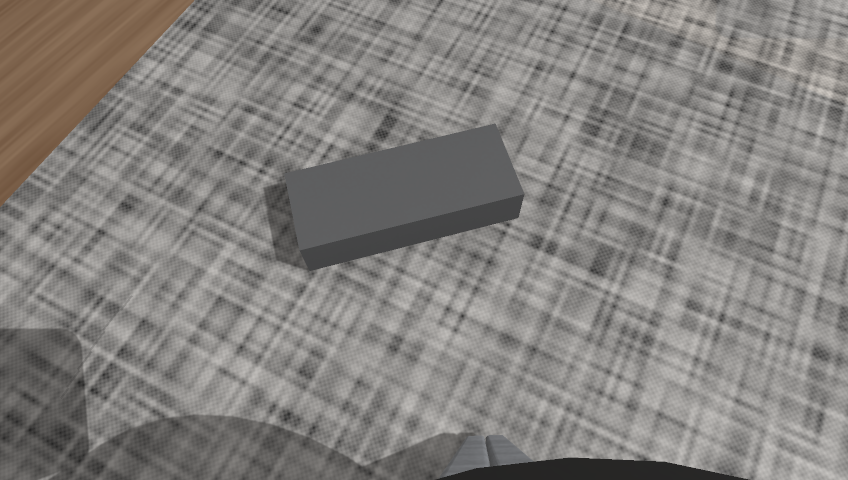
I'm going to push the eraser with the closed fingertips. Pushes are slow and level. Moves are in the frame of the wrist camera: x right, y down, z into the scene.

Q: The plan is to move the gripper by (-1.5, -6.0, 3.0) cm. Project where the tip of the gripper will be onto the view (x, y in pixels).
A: (414, 170)

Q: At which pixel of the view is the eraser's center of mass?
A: (403, 196)

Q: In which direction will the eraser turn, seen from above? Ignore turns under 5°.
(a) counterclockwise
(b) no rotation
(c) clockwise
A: a
